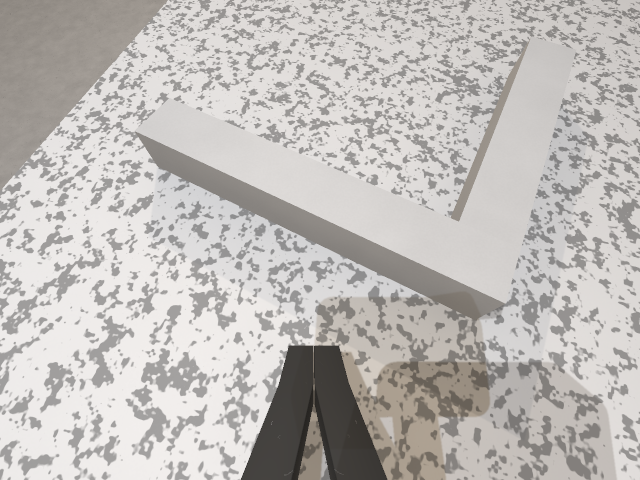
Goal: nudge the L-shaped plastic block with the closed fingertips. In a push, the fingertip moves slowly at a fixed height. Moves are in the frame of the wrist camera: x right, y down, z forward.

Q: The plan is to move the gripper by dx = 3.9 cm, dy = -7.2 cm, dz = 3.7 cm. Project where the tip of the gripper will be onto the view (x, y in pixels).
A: [400, 171]

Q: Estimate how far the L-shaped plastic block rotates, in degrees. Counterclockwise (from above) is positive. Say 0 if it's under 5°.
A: 0

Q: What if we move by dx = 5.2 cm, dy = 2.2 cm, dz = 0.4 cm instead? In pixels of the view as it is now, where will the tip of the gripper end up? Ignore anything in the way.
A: [457, 411]

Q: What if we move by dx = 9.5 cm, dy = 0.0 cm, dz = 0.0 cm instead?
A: [583, 355]

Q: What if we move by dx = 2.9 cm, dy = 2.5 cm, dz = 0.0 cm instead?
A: [396, 424]
